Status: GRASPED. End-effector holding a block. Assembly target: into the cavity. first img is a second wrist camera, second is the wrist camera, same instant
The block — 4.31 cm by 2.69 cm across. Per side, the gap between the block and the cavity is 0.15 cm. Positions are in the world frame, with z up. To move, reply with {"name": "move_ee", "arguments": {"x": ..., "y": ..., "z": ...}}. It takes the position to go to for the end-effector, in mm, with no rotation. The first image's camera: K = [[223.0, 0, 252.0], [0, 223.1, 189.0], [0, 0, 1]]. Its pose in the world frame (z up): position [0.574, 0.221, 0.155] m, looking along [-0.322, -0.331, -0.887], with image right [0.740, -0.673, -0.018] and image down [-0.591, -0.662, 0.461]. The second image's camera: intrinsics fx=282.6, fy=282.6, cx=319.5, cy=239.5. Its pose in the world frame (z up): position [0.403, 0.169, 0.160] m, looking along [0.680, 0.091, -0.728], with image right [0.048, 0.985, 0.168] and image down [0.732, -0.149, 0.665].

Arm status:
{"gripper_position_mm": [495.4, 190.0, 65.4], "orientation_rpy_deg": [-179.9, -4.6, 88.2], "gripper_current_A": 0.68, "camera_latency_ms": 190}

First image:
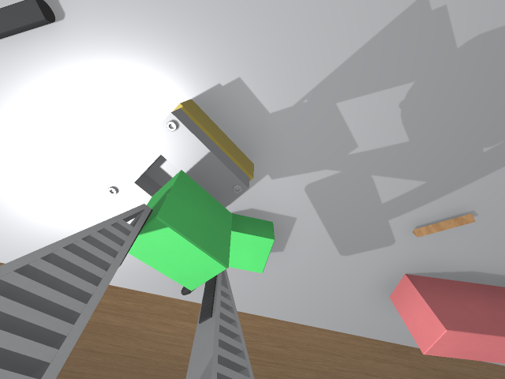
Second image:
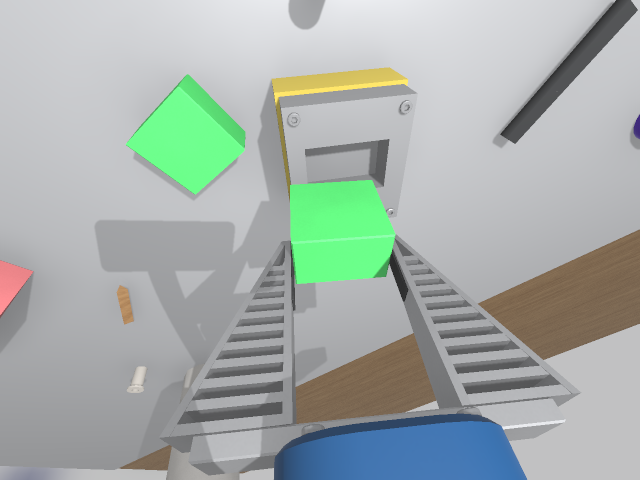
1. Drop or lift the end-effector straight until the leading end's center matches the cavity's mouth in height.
{"name": "move_ee", "arguments": {"x": 495.4, "y": 190.0, "z": 51.7}}
